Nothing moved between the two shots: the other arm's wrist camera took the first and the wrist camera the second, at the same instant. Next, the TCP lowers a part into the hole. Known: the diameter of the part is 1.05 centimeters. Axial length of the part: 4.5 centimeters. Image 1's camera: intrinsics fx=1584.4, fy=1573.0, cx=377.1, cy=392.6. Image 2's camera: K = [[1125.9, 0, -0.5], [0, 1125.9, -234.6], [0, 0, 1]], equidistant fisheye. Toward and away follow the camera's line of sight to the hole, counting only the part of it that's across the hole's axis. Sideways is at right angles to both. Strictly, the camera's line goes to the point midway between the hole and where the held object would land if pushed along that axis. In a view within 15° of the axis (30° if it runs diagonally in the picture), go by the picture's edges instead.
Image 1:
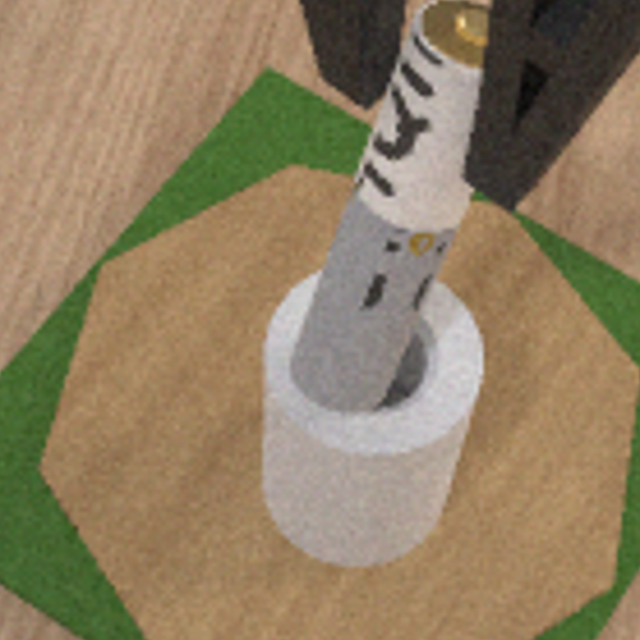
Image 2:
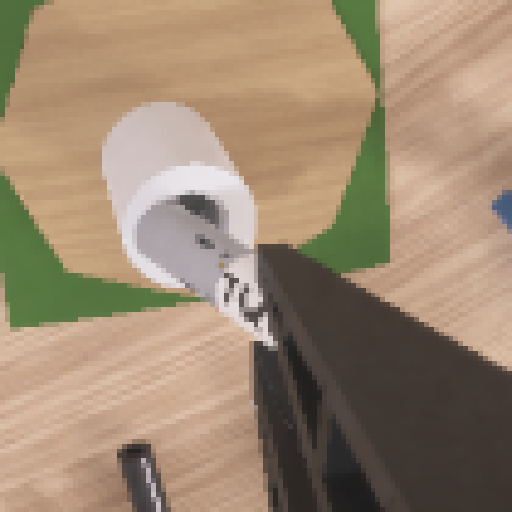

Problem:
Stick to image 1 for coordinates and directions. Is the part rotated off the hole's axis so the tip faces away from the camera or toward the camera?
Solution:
Toward
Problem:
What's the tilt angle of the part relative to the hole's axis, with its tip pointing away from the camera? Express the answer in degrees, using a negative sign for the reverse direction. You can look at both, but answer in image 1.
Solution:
-18
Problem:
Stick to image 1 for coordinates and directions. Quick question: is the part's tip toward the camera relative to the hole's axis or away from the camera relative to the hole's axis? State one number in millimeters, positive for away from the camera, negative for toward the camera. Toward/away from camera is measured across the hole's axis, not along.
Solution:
-4.1
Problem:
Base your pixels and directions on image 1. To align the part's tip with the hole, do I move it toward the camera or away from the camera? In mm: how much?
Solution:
Away, 4.1 mm
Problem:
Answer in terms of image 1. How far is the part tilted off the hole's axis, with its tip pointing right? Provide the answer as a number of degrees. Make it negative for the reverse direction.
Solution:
-10
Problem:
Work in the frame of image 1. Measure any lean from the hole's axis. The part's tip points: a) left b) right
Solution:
a
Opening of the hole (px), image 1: (374, 354)
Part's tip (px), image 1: (337, 377)
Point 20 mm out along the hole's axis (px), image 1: (388, 260)
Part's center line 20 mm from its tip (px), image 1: (392, 238)
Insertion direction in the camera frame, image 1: [-0.07, 0.42, 0.90]
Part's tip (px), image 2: (160, 229)
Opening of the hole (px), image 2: (190, 227)
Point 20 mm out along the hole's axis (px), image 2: (211, 277)
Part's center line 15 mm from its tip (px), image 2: (207, 261)
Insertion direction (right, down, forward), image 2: [-0.01, 0.00, 1.00]
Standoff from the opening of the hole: 1.8 mm
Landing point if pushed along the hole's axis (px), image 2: (159, 225)
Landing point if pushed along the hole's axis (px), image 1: (336, 384)
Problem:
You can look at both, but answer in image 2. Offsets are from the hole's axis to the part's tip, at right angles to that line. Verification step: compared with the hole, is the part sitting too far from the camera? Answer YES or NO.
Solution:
NO
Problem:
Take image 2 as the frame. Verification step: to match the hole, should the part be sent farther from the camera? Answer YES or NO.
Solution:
YES
